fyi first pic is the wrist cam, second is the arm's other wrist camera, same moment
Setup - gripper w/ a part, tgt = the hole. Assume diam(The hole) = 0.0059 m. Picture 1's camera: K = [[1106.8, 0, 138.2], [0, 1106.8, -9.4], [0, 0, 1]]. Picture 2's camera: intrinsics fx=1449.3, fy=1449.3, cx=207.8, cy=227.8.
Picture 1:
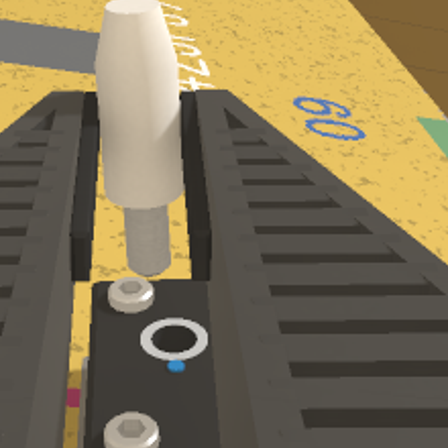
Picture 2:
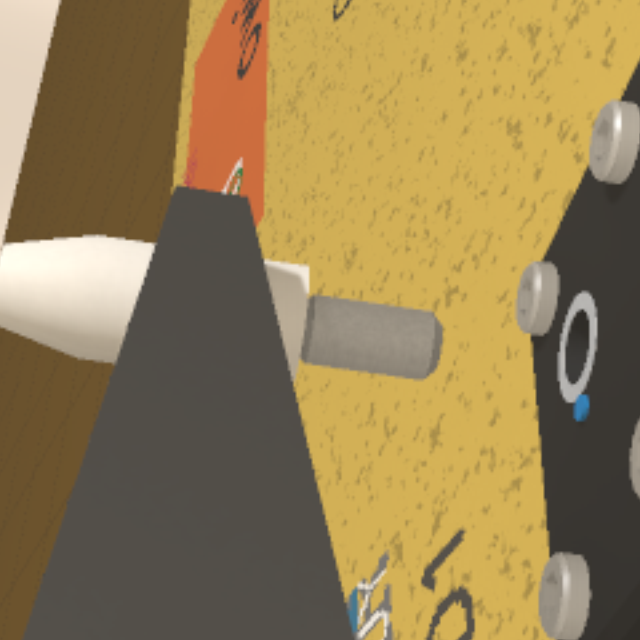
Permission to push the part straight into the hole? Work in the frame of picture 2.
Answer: Not yet. Move the part 2 mm up in the image and 2 mm towards the camera. Then push it straight in.
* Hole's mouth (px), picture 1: (174,339)
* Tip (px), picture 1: (149,268)
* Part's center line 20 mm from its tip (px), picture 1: (140,121)
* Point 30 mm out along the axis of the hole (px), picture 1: (168,125)
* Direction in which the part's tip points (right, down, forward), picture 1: [0.06, 0.95, 0.30]
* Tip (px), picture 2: (437,347)
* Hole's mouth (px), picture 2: (577,347)
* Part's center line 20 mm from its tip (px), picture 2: (185,310)
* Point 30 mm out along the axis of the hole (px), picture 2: (195,289)
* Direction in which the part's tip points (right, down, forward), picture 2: [0.99, 0.14, 0.02]
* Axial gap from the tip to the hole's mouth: 10 mm
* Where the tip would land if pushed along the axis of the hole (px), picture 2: (565,366)
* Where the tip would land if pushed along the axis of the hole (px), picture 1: (151,338)
